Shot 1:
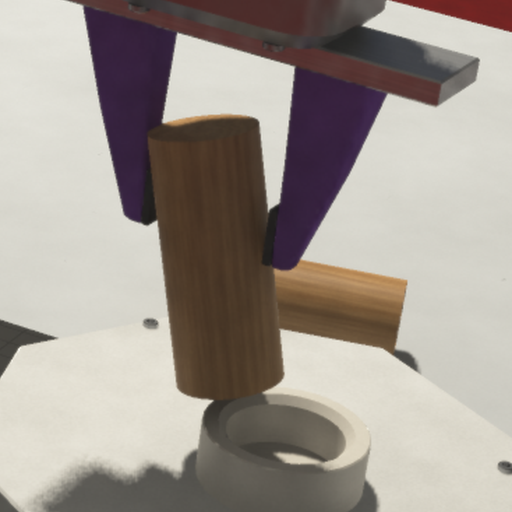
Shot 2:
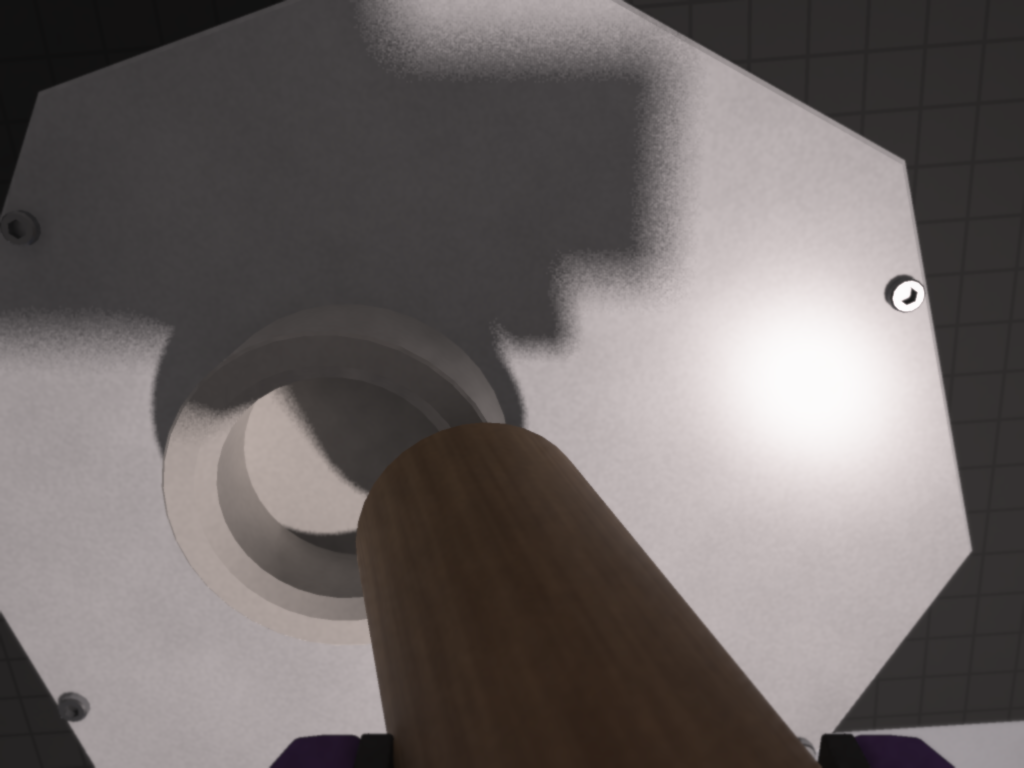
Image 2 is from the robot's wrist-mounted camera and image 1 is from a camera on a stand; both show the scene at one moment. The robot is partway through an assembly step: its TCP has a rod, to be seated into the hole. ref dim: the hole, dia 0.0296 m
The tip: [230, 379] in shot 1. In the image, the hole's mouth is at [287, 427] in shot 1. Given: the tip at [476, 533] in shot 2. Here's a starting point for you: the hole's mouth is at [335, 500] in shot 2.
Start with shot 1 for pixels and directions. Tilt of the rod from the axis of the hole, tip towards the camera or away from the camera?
towards
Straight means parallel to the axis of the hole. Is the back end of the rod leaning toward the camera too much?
No
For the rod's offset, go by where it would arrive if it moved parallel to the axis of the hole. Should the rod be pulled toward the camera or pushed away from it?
pulled
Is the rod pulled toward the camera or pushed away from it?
pushed
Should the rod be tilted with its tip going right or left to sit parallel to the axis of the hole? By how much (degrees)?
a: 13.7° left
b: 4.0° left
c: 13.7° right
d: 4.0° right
a
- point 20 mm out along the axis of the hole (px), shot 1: [298, 354]
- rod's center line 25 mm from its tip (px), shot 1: [219, 282]
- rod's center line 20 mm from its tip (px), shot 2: [525, 640]
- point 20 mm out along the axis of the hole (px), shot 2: [293, 593]
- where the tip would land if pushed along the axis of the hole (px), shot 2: [478, 506]
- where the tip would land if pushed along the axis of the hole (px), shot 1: [226, 403]
